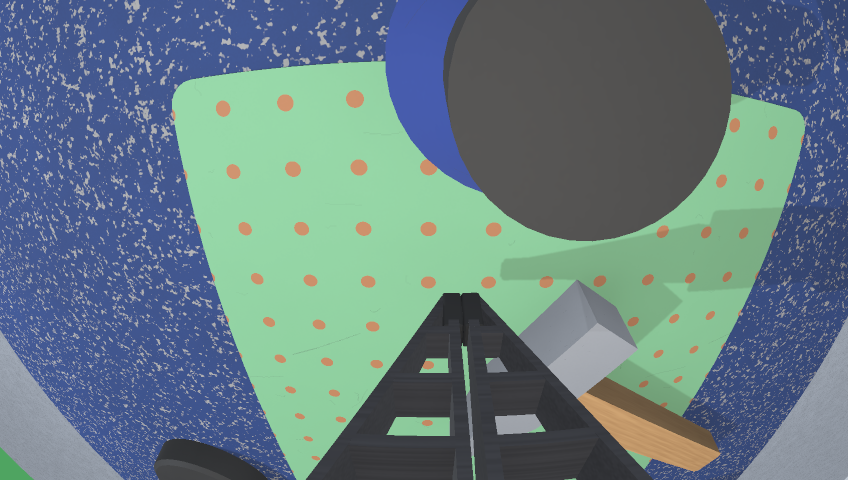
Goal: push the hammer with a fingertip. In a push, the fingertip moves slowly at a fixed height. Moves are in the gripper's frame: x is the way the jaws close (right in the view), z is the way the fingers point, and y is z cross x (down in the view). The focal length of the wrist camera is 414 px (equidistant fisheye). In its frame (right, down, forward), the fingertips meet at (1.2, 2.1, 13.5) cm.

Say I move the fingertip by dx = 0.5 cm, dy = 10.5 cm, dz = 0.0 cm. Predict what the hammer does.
It slides, and turns counterclockwise by about 10° (seen from above).

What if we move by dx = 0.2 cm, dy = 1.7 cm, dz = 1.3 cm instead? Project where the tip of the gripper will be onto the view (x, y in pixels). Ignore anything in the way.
(461, 316)

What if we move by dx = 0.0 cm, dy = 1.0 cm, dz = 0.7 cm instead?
(457, 313)
